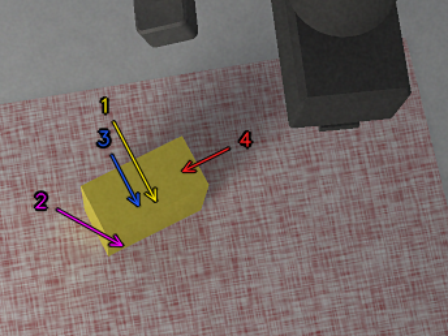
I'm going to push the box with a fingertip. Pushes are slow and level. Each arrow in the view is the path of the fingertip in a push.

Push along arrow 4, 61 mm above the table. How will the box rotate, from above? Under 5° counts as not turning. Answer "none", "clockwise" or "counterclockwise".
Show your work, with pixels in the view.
The push goes from (228, 148) to (183, 171).
In the view, it goes mostly left.
The center of mass is at (143, 198). Projected to the push's height, it's at (144, 190).
The push's line passes through the center of mass.
Pushing left, through the center of mass, slides it with almost no turn.
Answer: none
